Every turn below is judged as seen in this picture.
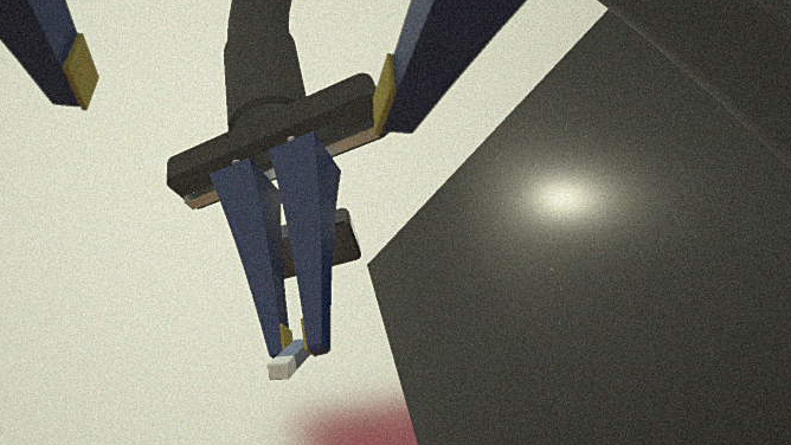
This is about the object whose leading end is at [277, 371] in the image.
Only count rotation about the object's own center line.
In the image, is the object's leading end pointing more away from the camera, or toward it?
toward
